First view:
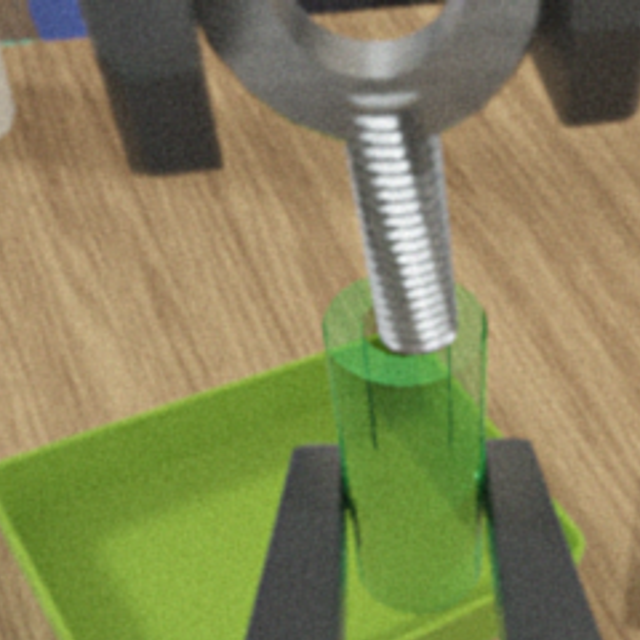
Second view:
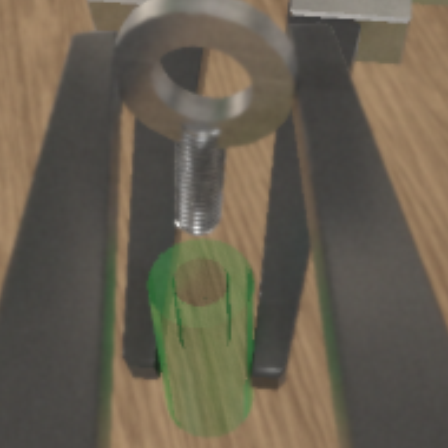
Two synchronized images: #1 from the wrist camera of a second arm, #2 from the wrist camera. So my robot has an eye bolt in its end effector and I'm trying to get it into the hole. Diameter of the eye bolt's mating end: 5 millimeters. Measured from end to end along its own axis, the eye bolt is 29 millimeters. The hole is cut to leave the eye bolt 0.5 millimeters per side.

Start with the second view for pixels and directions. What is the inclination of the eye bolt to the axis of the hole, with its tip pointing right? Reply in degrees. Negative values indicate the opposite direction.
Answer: -4

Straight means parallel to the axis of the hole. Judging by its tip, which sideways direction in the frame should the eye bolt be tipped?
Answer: Right

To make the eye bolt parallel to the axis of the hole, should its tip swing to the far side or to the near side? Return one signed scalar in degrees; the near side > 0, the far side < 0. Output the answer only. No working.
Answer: 1

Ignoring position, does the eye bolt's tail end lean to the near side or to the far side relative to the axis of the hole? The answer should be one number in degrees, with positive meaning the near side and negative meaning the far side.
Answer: 1
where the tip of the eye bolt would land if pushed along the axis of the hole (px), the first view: [421, 379]
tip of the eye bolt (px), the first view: [419, 329]

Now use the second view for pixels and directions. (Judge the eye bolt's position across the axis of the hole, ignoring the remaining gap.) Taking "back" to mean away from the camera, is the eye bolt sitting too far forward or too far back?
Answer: too far back

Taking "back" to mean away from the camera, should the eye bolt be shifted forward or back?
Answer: forward
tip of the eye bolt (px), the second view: [197, 217]
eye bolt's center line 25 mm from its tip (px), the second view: [207, 39]
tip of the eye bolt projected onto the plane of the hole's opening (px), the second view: [199, 241]
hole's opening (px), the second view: [201, 281]
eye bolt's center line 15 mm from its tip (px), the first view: [385, 94]
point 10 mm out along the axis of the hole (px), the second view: [196, 225]
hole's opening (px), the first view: [405, 325]
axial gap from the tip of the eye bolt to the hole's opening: 4.3 mm
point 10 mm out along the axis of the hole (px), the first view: [397, 193]
